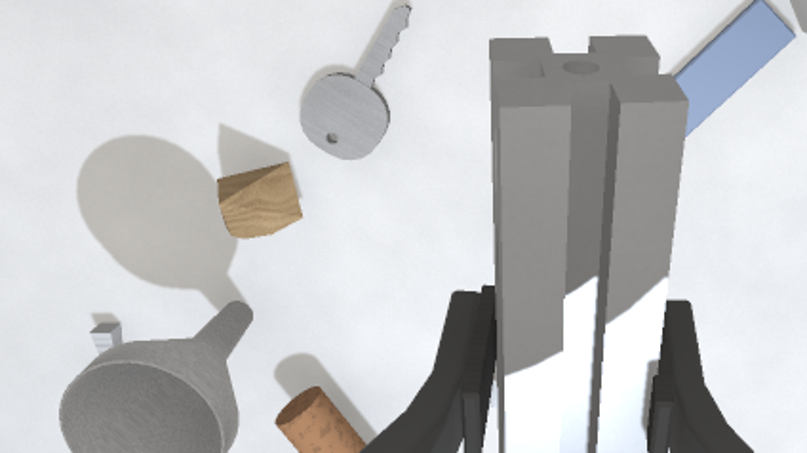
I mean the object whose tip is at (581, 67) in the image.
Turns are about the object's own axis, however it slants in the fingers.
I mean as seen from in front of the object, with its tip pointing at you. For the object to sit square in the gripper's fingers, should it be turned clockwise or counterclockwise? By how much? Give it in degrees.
Clockwise, 10 degrees
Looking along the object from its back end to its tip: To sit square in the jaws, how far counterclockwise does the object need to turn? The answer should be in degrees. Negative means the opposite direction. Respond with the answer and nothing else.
10
